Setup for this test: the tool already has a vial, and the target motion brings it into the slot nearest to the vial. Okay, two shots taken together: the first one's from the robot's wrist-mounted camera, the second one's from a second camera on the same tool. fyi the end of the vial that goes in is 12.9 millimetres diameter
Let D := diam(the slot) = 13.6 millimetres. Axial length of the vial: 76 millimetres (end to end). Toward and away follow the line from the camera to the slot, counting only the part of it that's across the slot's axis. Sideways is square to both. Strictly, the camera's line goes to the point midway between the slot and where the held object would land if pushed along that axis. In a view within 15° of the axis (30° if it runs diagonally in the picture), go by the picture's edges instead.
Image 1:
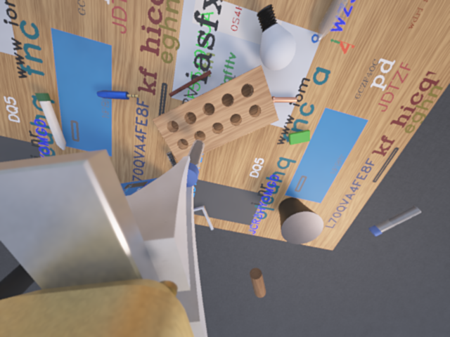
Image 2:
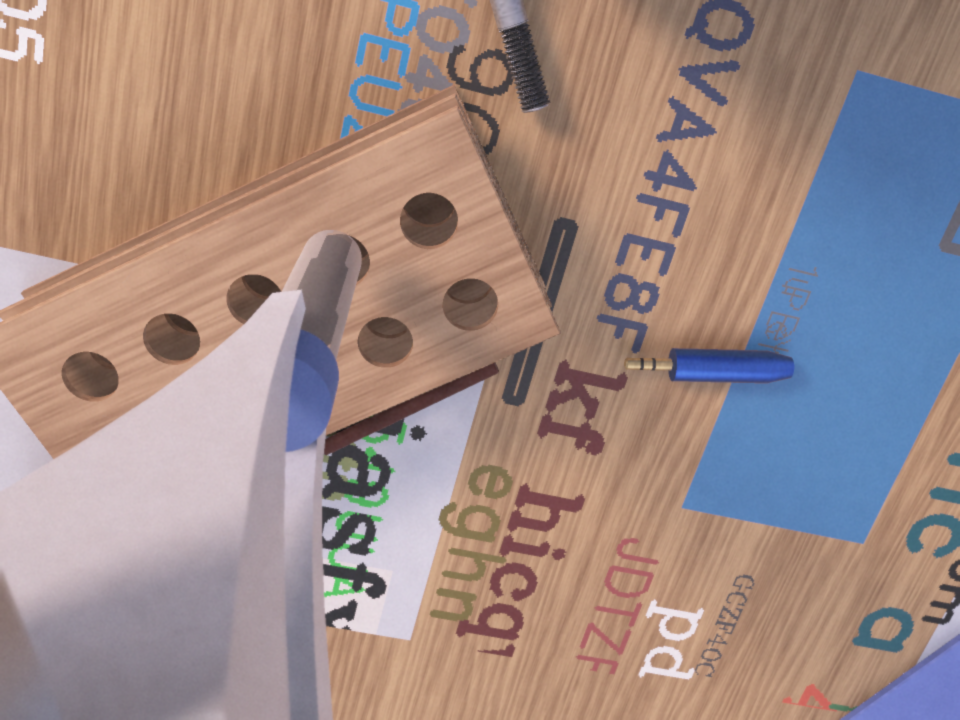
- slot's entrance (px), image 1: (199, 136)
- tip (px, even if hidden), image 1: (198, 144)
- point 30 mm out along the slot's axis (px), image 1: (196, 143)
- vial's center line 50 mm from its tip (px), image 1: (192, 163)
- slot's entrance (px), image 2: (341, 261)
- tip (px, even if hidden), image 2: (332, 257)
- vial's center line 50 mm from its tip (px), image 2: (301, 338)
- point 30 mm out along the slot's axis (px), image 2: (327, 307)
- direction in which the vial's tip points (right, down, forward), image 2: [-0.05, -0.37, 0.93]
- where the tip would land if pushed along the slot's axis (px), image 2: (338, 238)
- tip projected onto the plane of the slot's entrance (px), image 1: (200, 141)
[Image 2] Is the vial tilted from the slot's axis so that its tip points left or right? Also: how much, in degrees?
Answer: right, 1 degree
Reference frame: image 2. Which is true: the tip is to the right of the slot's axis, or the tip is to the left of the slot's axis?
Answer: left
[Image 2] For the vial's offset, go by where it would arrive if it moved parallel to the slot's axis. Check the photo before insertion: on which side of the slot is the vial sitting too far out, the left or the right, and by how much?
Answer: The left, 2.1 mm
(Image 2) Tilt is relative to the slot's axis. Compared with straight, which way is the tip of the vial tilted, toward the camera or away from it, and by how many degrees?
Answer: Away from the camera, 2°
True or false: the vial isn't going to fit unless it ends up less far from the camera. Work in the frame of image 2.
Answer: False
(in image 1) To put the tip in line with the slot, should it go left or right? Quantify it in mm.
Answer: left, 2.7 mm
